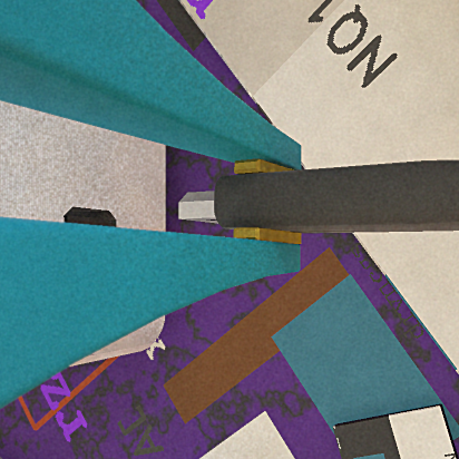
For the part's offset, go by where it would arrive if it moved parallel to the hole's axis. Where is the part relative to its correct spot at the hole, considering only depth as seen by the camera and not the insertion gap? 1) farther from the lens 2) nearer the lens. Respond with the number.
2

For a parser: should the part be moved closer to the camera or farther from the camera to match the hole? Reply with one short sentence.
It should be moved farther from the camera.

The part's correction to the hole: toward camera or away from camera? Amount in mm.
Away from camera, 4.6 mm.

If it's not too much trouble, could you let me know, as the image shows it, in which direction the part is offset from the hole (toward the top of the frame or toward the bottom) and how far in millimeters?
Toward the top of the frame, 1.3 mm

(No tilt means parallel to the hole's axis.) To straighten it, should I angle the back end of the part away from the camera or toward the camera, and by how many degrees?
Away from the camera, 2 degrees

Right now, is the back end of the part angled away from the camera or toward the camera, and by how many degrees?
Toward the camera, 2 degrees
